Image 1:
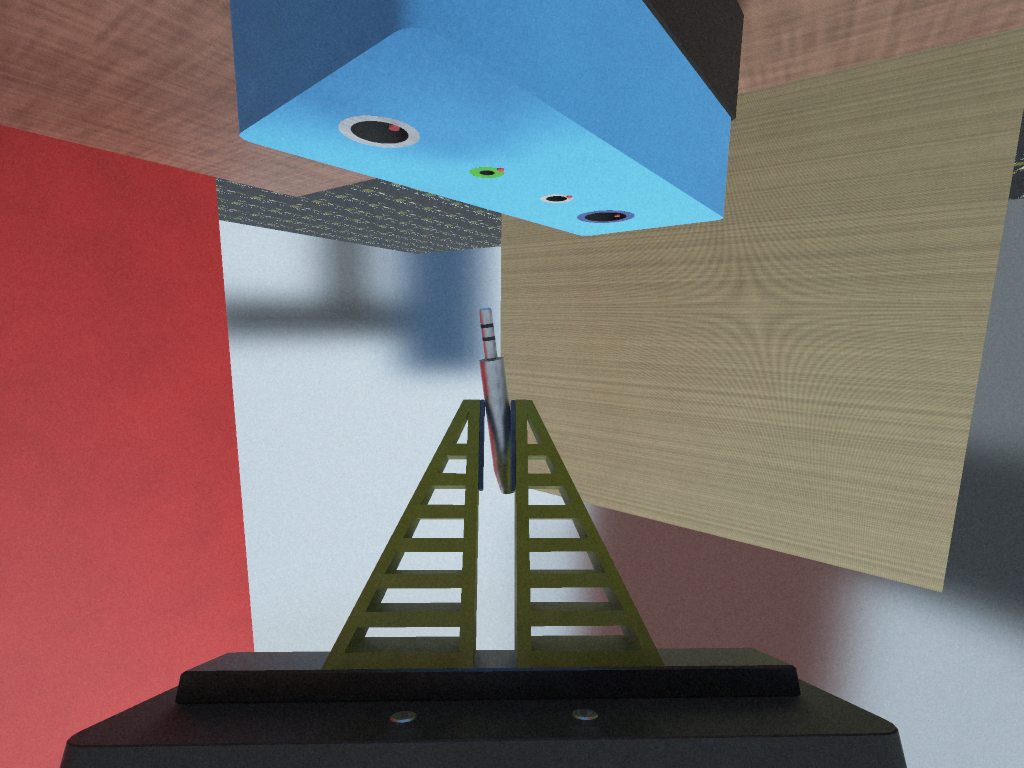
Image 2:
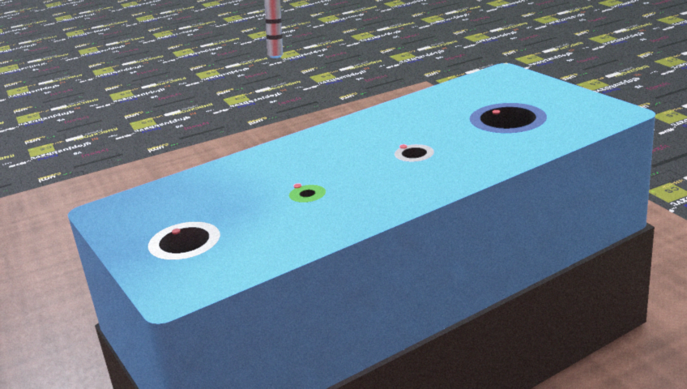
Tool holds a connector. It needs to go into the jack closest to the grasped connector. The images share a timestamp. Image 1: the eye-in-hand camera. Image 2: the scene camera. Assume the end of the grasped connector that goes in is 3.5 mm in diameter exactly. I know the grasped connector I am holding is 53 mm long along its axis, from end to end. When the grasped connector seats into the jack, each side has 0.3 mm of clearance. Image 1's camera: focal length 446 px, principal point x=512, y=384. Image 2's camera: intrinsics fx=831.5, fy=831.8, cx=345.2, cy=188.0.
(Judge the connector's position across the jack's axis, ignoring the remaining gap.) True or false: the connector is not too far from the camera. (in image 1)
True

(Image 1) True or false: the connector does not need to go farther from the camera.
False

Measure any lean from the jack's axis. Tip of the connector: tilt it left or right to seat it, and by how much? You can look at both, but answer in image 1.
Right by 8°

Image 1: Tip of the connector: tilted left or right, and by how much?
Left by 8°

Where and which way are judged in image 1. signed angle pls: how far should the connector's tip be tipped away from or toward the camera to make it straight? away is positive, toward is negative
+3°
